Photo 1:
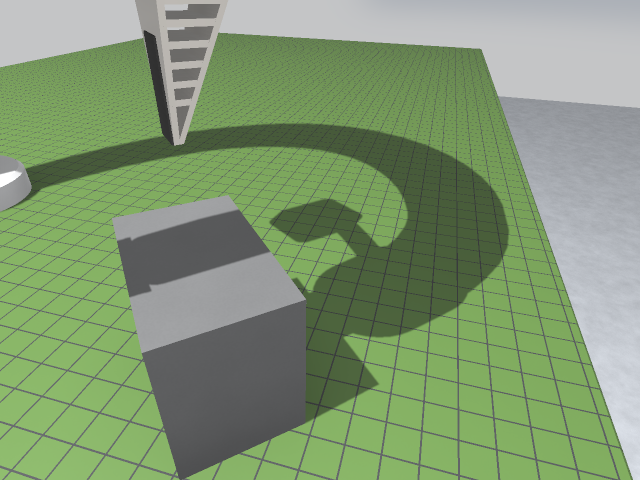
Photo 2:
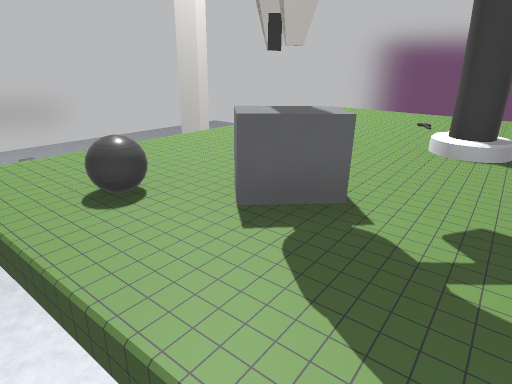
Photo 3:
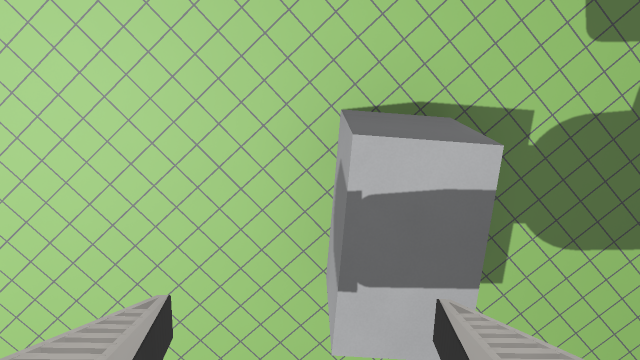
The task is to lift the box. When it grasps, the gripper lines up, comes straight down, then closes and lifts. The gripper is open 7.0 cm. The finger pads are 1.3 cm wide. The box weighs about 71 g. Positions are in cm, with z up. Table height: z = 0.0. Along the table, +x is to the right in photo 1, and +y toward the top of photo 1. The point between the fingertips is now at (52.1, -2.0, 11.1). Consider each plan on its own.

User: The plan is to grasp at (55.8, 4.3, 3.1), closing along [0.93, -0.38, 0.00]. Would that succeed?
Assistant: No

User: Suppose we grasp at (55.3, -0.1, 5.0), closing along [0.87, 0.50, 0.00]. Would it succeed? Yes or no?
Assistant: Yes

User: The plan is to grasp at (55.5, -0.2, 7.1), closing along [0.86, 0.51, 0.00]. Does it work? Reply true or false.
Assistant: false
